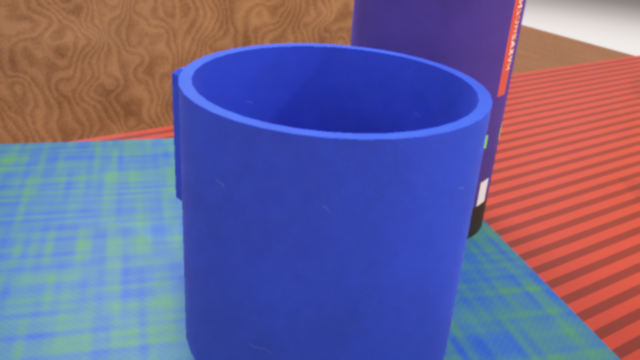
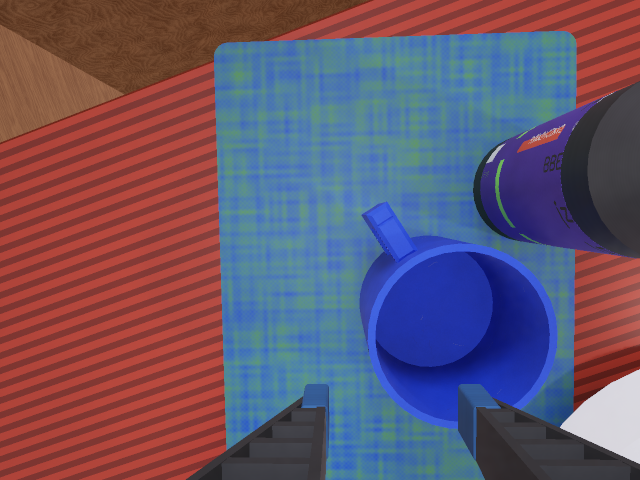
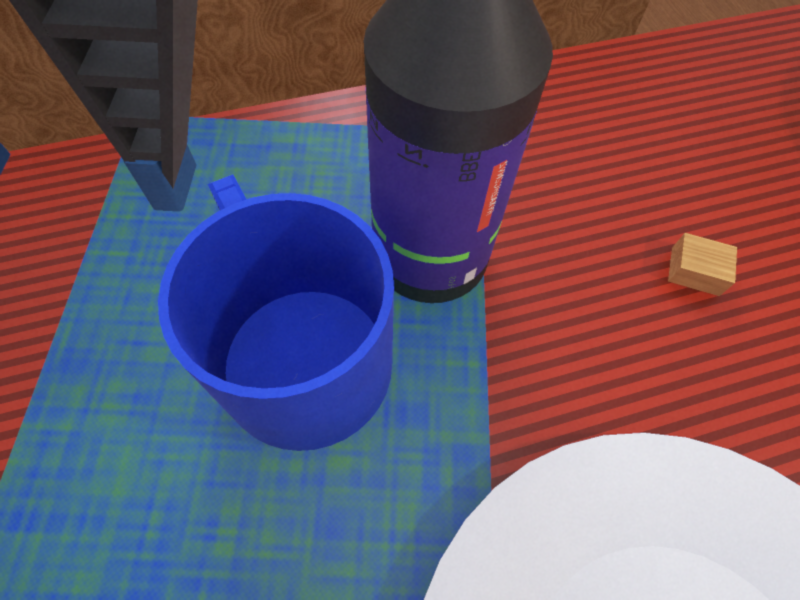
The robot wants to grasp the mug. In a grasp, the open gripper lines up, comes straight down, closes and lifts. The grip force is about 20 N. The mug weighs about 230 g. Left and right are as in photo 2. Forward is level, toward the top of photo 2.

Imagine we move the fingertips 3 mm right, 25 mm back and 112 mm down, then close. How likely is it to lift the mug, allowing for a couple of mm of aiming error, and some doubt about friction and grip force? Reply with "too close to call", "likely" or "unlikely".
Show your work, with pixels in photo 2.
Open fingertips: [337, 370] and [411, 370]
Their height above the table: 34 mm
Way in: a finger hits the mug at [428, 413].
Answer: unlikely
